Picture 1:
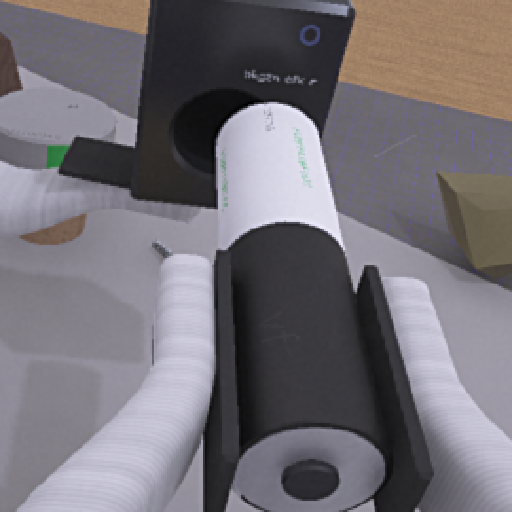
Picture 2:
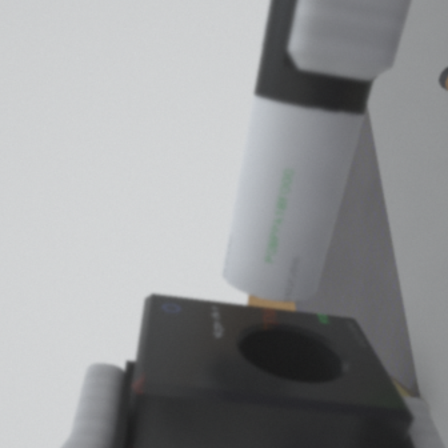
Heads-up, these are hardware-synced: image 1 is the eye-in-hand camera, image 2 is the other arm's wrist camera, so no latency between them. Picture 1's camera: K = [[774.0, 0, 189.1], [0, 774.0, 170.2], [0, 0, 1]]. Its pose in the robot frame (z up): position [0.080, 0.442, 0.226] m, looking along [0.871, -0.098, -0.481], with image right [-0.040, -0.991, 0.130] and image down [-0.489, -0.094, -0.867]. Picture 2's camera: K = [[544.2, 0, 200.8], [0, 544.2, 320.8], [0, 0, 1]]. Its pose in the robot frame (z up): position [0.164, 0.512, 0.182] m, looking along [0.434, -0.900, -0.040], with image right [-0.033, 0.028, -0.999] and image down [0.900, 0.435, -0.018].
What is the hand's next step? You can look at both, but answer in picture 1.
Shift the held item 7.9 mm to the left and 4.1 mm further from the camera. Then slide it straight in.
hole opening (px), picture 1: x=224, y=137
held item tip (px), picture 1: x=267, y=146
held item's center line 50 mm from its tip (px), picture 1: x=295, y=367
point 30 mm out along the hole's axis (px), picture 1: x=228, y=238
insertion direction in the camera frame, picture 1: [0.01, -0.58, 0.81]
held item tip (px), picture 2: x=268, y=281
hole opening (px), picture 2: x=292, y=350
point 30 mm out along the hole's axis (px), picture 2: x=332, y=195
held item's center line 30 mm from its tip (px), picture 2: x=305, y=117
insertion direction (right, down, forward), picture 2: [-0.15, 0.88, 0.46]
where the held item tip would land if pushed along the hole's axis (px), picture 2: x=257, y=329
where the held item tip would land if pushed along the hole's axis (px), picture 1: x=263, y=115
